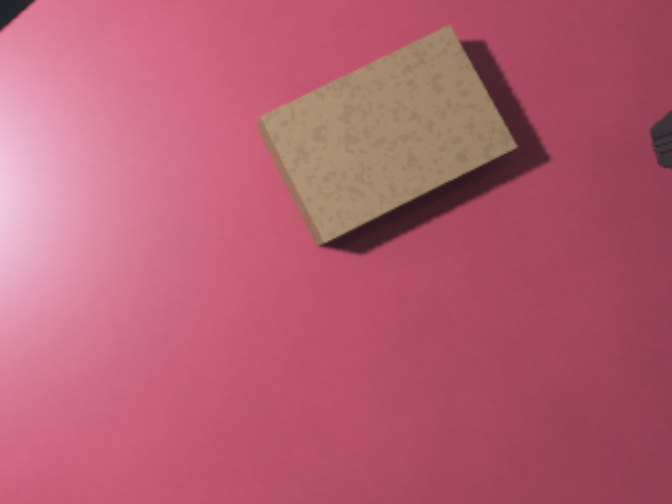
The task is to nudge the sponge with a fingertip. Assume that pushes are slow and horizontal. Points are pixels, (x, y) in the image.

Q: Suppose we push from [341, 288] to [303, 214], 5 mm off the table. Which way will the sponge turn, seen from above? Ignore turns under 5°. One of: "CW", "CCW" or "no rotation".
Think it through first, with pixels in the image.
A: In the image, it goes mostly up.
The center of mass is at [382, 137]. Projected to the push's height, it's at [378, 140].
The push's line passes left of the center of mass.
Pushing up, left of the center of mass, turns it clockwise.
Answer: CW
